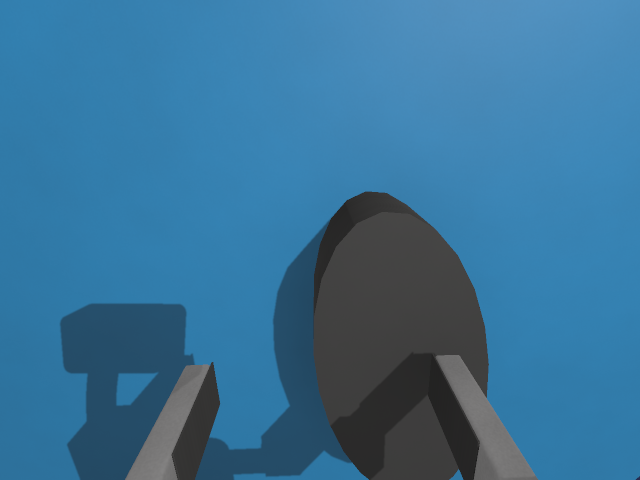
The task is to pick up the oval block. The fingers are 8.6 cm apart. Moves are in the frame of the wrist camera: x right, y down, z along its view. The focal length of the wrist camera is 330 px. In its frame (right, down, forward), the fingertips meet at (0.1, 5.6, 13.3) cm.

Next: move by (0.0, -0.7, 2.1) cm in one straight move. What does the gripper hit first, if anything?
The oval block

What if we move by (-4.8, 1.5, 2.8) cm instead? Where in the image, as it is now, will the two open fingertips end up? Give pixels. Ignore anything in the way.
(136, 389) and (312, 382)

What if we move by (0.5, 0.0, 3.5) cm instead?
(248, 353) and (416, 346)

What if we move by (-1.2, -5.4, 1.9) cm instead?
(204, 248) and (391, 241)

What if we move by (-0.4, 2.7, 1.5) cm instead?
(219, 429) and (410, 421)

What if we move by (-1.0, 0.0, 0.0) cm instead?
(192, 383) and (405, 374)

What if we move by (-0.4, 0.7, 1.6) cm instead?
(220, 383) and (410, 375)

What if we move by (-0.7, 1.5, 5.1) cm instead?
(233, 370) and (387, 364)

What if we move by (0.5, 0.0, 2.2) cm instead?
(242, 363) and (425, 355)
